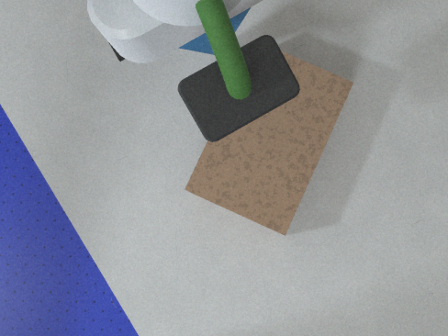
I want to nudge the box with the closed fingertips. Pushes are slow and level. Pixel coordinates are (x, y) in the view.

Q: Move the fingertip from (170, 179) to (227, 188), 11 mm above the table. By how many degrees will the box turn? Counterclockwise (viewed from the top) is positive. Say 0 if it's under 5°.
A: 21
